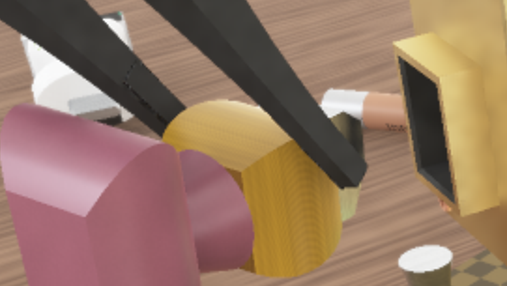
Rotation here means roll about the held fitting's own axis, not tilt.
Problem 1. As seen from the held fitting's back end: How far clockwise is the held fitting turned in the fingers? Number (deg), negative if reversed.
13.7
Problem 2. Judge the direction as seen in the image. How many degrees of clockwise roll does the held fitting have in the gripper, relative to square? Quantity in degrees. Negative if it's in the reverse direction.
13.7
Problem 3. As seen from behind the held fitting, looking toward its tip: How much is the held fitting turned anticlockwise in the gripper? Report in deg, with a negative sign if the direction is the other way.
-13.7
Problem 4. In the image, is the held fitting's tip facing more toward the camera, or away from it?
Away
